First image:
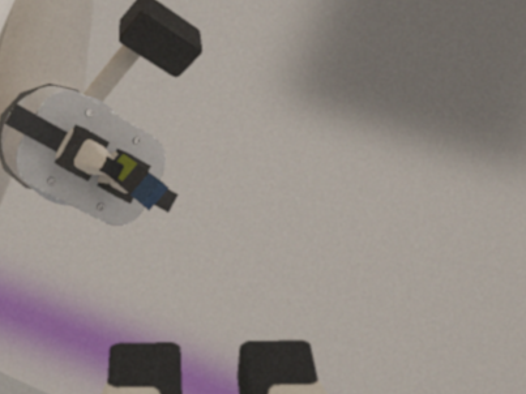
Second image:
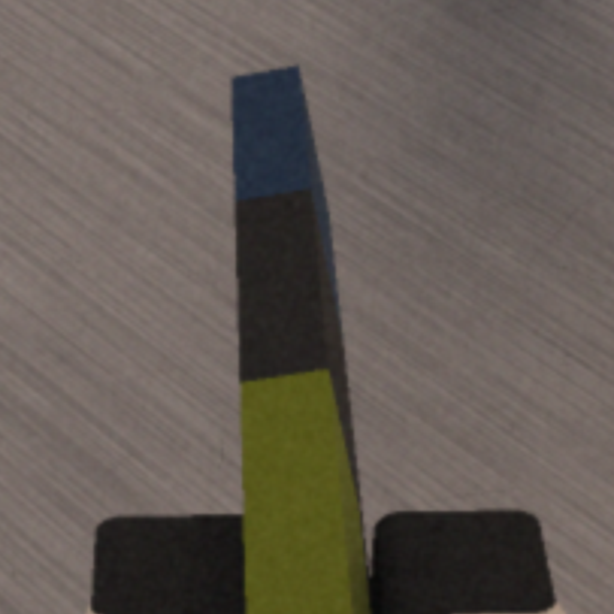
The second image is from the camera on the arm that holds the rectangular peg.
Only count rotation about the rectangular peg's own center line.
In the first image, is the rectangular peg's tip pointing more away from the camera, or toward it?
toward
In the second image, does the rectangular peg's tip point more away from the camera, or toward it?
away
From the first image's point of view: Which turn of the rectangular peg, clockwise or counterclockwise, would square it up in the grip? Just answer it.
counterclockwise
